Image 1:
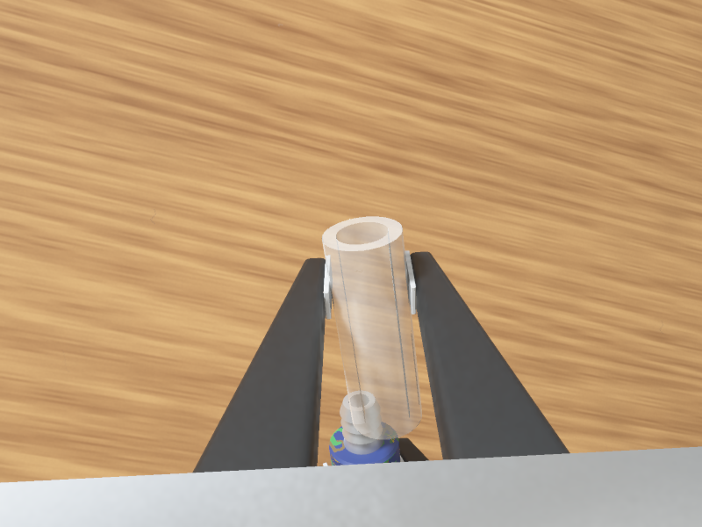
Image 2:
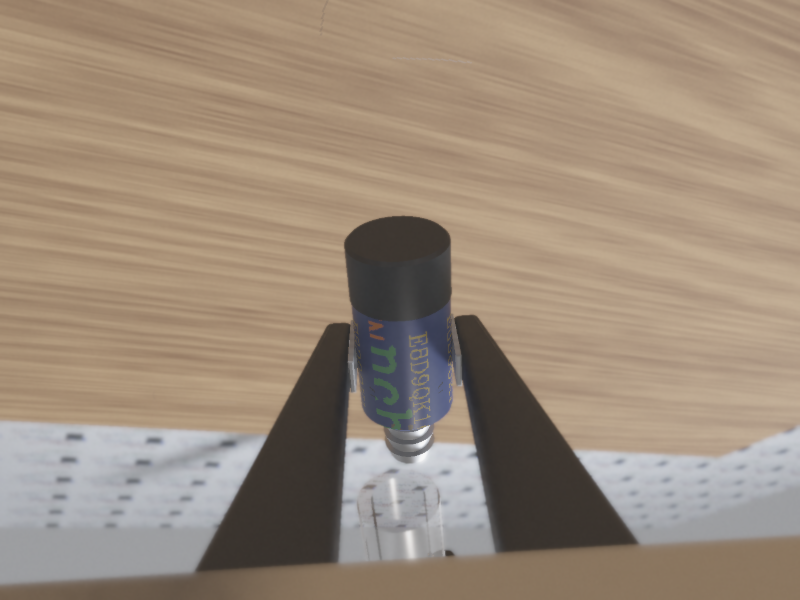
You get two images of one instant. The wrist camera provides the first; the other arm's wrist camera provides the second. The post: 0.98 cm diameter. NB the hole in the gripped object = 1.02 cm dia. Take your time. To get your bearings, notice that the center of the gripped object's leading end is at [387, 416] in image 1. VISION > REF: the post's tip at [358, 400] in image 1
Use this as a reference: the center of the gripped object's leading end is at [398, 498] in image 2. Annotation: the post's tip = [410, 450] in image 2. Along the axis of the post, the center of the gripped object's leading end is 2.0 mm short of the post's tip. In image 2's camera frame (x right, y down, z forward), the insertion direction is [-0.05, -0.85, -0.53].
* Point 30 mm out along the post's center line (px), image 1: [346, 289]
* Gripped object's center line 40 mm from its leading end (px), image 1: [365, 255]
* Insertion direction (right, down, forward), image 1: [0.10, 0.89, 0.45]
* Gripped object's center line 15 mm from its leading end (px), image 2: [404, 551]
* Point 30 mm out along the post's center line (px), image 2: [416, 553]
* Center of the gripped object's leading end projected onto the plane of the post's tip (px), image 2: [397, 490]
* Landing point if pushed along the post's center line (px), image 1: [387, 423]

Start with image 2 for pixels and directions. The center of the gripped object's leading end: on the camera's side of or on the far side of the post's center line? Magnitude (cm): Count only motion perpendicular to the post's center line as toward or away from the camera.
Camera's side, 1.04 cm

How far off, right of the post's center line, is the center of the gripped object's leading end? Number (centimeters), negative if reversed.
-0.29

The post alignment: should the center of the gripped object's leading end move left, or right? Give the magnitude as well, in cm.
Right, 0.29 cm

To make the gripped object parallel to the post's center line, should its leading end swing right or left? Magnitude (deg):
Right, 1.8 degrees

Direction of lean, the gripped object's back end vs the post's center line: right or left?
Right

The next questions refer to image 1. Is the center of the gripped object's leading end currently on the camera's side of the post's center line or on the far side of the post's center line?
Camera's side

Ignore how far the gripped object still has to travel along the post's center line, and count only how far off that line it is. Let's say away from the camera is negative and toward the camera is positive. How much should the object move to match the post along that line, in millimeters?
-8.9 mm
